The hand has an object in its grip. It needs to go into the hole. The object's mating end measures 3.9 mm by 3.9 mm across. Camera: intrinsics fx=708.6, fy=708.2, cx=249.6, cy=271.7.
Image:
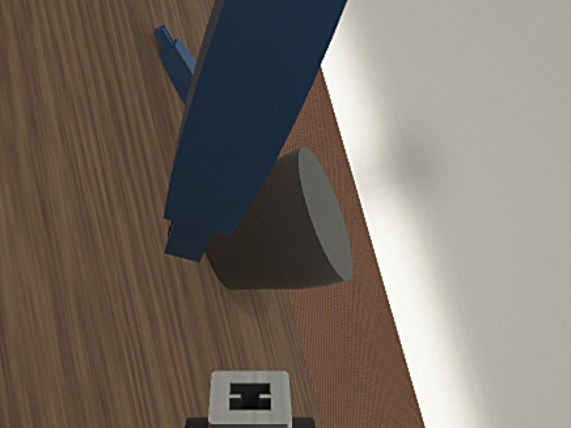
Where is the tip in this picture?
(183, 245)
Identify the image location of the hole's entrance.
(250, 396)
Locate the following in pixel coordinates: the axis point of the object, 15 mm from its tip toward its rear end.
(225, 136)
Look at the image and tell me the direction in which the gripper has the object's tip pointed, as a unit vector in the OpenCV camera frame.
[-0.32, 0.63, 0.71]
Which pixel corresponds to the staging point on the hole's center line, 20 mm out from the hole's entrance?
(250, 239)
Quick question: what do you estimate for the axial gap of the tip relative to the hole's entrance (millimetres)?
17.0 mm
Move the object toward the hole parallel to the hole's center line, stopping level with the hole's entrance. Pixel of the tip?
(190, 371)
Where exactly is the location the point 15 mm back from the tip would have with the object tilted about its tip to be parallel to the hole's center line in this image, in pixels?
(176, 106)
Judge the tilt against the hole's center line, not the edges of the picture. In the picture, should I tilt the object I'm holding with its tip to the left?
No
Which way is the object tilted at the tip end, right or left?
Left
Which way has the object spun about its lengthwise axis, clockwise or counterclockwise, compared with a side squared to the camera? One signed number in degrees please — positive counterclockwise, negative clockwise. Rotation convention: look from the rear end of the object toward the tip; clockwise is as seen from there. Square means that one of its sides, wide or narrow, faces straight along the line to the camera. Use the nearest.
+8
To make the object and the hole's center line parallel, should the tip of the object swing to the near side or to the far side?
near side
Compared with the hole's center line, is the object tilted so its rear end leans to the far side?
no
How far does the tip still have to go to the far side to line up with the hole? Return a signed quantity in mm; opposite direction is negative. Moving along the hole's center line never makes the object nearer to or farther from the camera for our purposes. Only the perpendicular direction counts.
-4.7
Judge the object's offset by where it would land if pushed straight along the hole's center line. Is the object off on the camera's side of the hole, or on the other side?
the other side
